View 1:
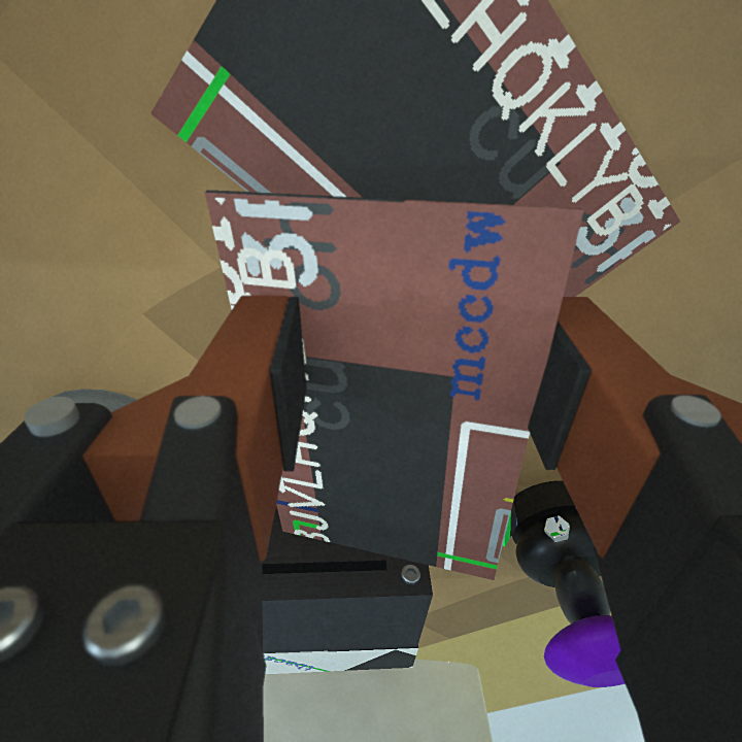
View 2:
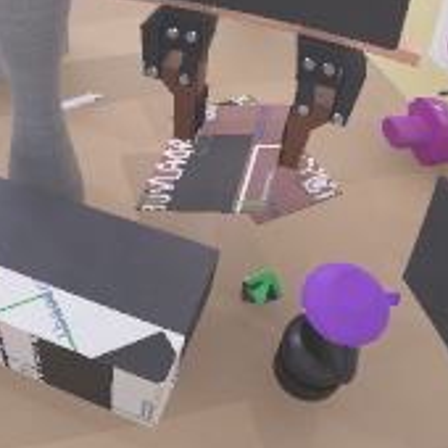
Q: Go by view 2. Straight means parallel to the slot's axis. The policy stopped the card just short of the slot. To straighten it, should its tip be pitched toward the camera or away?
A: Its tip should be pitched away from the camera.
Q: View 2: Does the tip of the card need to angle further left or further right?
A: Further left
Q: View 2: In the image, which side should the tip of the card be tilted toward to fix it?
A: Left
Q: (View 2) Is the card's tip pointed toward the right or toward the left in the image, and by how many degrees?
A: Toward the right, 2.0°
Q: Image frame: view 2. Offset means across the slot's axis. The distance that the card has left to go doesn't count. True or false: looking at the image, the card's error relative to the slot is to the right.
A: True
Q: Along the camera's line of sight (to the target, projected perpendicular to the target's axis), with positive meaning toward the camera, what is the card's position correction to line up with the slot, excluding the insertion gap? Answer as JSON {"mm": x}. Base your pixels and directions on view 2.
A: {"mm": -11.5}
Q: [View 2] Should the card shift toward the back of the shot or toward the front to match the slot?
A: Toward the back
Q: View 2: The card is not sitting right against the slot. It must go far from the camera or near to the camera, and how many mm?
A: Far from the camera, by 11.5 mm.
